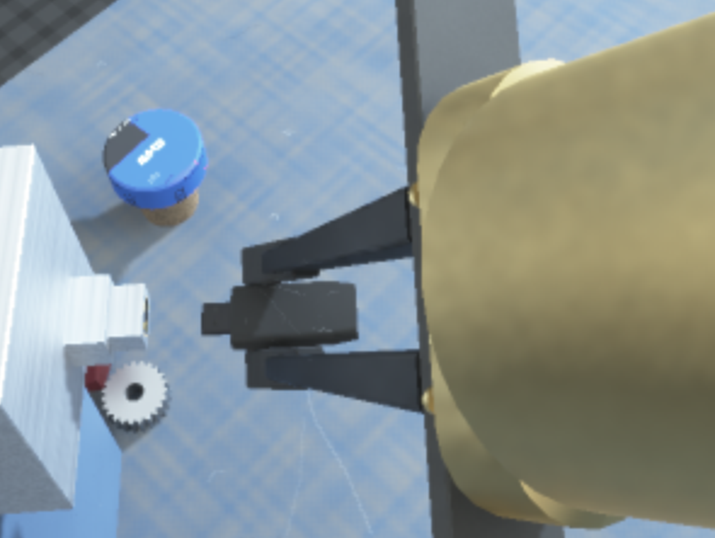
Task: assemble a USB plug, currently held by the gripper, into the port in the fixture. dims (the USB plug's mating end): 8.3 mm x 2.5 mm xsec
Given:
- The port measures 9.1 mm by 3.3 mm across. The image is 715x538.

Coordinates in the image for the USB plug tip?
(202, 319)

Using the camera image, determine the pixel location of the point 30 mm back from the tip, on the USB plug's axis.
(329, 312)

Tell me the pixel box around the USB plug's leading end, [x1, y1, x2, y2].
[200, 303, 203, 336]

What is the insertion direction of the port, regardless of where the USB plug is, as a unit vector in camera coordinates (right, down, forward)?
[-1.00, 0.09, 0.04]

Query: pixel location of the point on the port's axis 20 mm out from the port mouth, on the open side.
(231, 309)

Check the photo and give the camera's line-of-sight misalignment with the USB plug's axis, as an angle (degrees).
82°

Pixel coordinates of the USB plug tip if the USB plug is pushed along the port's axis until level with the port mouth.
(149, 323)

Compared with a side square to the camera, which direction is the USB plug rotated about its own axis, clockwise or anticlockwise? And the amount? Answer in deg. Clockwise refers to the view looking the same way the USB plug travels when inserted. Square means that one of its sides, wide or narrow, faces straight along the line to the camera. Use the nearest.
Unclear from this view: probably between 48° clockwise and 16° clockwise. I'd look again from closer, or from another side.

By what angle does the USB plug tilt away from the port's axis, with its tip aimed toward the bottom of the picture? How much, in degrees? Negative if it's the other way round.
-1

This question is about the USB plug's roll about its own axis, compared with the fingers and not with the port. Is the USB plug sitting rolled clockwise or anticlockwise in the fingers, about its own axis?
Clockwise

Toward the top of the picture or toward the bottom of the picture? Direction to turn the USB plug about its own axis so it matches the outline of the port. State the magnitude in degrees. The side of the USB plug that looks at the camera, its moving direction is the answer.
Can't tell exactly from this view: probably between 7° up and 25° down. A closer look or another angle would help.

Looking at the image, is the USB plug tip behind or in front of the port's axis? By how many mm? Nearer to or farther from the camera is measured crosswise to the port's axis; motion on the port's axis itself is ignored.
Can't tell exactly from this view: probably between 0 mm and 13 mm behind. I'd look again from closer, or from another side.

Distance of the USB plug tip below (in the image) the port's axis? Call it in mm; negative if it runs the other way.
+2

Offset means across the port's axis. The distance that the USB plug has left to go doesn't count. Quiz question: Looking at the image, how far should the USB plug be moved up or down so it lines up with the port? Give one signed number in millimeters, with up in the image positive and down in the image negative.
+2 mm

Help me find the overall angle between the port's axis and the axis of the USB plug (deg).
2°

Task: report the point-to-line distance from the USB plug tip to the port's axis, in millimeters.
4 mm
